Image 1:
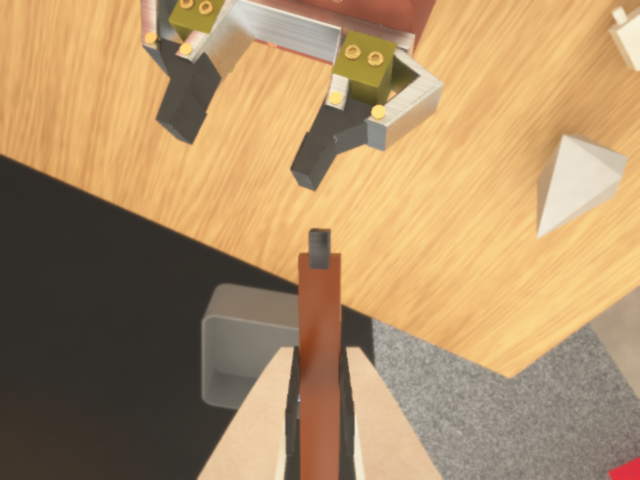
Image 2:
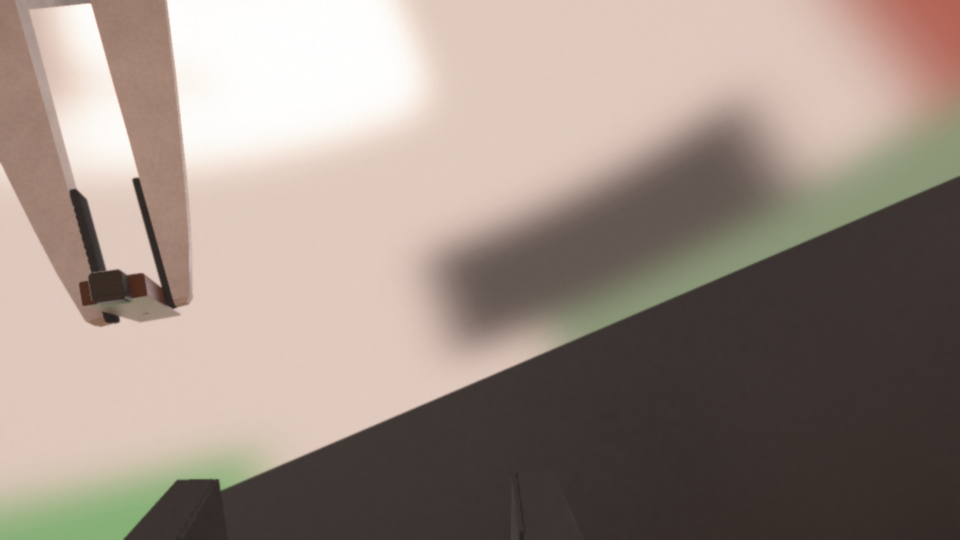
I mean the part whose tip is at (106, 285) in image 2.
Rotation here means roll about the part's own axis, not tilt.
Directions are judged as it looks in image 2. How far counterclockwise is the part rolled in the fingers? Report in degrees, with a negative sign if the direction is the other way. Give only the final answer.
-5
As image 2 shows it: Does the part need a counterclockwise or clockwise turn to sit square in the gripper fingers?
counterclockwise
